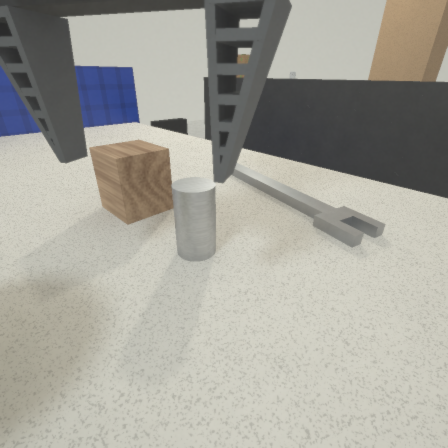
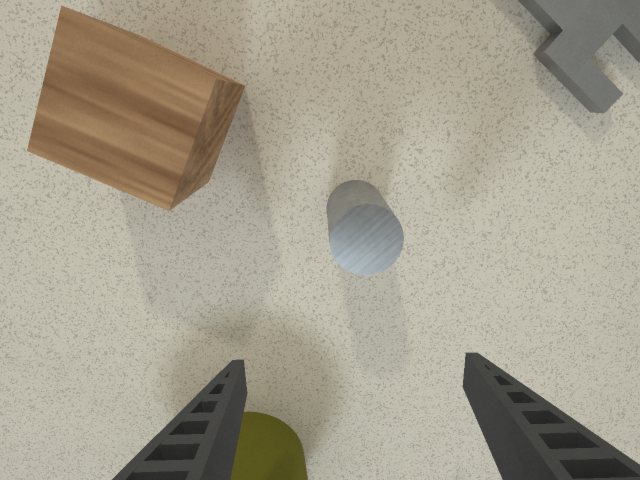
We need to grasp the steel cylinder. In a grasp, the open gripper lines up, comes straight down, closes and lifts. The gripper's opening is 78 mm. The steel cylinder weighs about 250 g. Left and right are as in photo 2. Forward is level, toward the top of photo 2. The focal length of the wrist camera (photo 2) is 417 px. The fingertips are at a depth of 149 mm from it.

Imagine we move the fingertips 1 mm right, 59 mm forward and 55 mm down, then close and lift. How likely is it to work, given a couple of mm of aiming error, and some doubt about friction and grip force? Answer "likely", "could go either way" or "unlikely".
could go either way

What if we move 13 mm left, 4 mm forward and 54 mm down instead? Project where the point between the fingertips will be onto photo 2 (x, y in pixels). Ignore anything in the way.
(318, 297)

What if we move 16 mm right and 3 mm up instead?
(401, 379)
